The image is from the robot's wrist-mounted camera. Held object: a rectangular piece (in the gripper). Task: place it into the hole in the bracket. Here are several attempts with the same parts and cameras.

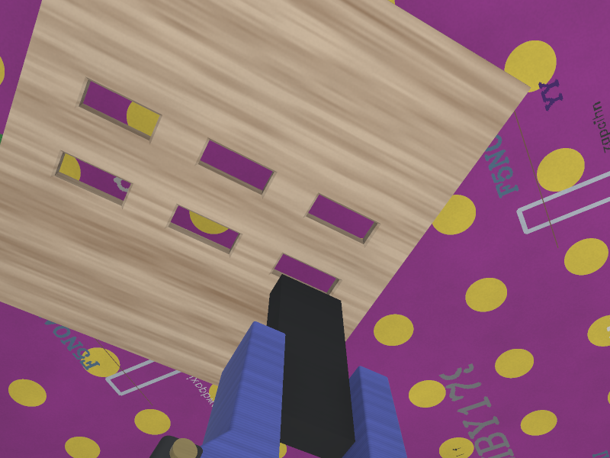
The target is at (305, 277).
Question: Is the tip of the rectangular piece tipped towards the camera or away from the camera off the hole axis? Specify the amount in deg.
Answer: 0°

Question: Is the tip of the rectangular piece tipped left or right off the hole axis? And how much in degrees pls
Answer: 0°

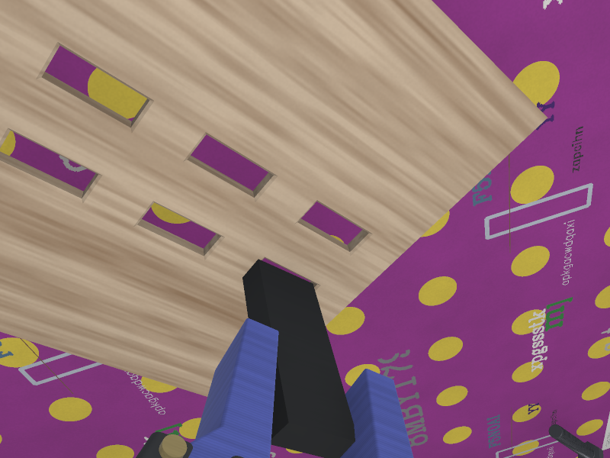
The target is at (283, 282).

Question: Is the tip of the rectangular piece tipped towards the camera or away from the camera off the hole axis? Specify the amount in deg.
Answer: 0°

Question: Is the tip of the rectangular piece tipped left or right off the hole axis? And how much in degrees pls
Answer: 0°

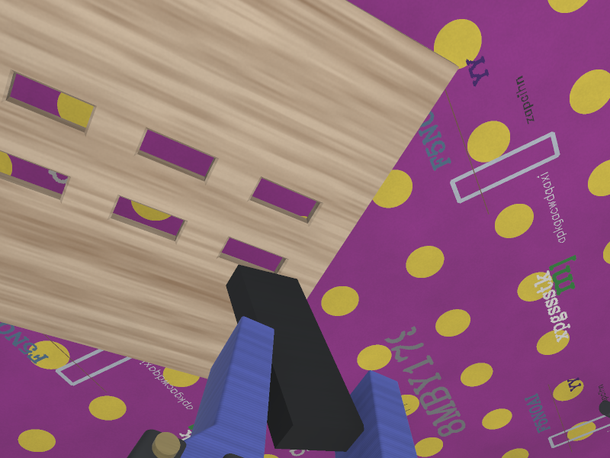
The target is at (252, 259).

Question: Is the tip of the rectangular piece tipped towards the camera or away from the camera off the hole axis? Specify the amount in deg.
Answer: 6° towards

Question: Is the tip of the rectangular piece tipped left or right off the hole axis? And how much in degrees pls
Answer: 11° left

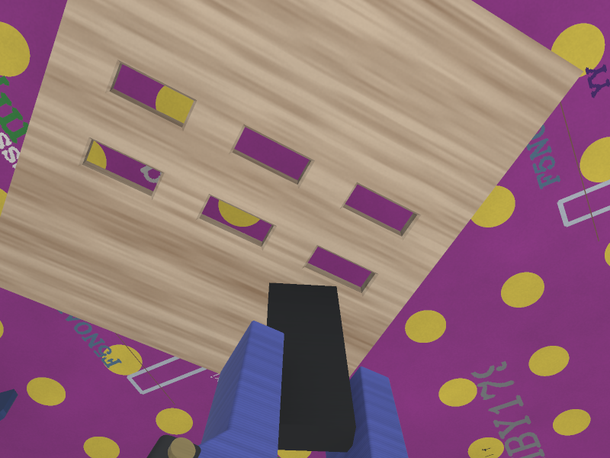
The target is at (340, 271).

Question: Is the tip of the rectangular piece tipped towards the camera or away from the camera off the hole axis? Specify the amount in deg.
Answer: 1° towards

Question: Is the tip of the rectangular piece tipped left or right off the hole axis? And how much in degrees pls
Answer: 2° left

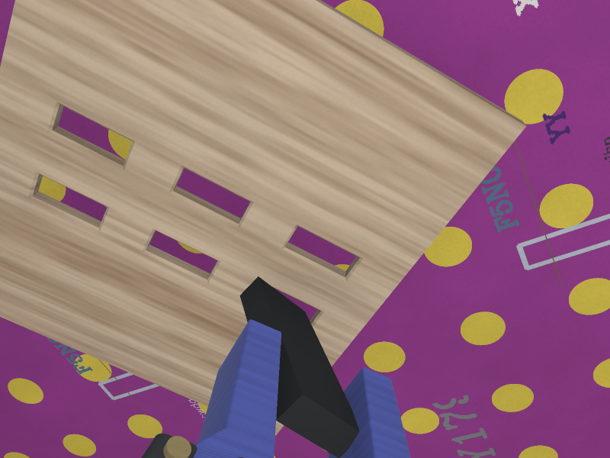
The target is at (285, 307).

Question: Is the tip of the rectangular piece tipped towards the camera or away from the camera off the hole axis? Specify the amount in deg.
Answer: 11° away

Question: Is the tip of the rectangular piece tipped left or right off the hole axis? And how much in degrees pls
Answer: 18° left
